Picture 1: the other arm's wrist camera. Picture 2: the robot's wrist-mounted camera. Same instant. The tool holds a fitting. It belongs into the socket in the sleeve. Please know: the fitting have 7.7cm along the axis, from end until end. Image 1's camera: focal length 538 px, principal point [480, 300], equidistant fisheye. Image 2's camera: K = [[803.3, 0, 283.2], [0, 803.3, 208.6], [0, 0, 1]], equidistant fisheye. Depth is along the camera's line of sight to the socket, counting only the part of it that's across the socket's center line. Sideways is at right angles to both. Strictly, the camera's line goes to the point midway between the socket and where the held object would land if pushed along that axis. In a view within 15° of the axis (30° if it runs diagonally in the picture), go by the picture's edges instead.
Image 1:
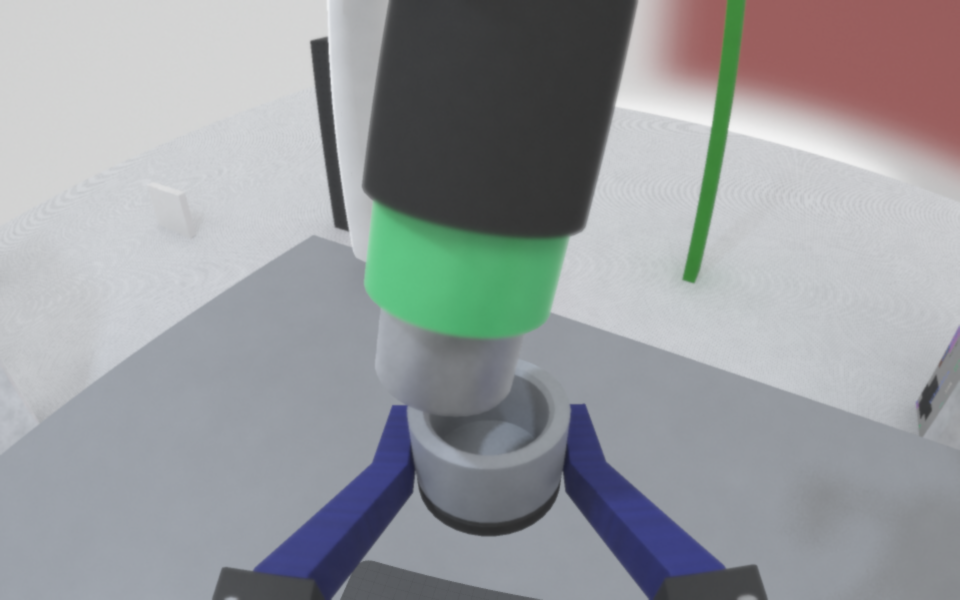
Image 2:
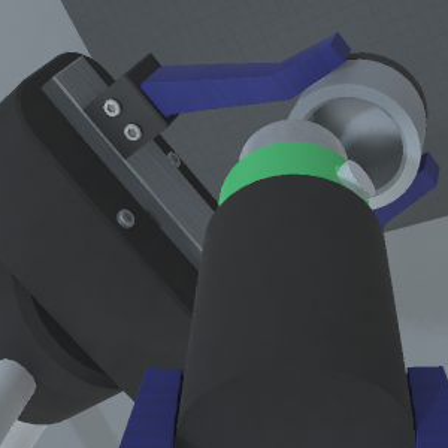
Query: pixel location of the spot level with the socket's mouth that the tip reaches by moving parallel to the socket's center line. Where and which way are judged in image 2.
[306, 139]
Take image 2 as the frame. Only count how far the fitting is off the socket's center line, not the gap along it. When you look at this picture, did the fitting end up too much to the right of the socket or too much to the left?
left
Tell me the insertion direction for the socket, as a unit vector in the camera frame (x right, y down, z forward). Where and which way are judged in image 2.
[0.23, -0.48, 0.84]
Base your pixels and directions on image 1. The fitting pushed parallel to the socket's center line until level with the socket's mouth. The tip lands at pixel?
[447, 431]
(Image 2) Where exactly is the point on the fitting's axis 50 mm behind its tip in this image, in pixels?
[294, 322]
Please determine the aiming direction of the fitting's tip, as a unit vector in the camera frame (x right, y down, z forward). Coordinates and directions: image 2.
[0.01, -0.55, 0.83]
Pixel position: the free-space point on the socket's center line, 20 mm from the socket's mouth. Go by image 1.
[488, 322]
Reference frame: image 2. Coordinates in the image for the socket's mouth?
[350, 149]
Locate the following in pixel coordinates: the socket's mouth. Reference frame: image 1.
[488, 406]
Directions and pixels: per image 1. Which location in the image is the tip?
[443, 375]
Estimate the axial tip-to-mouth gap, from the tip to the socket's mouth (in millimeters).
13.9 mm
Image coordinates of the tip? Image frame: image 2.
[293, 165]
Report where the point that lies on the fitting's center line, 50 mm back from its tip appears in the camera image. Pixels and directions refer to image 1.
[499, 69]
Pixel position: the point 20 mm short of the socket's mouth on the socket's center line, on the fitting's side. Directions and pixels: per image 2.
[335, 190]
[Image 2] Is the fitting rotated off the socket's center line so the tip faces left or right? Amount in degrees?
left, 14°
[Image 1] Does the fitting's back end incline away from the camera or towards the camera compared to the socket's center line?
away
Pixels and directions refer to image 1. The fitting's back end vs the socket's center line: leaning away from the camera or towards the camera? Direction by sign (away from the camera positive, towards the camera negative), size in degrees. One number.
+7
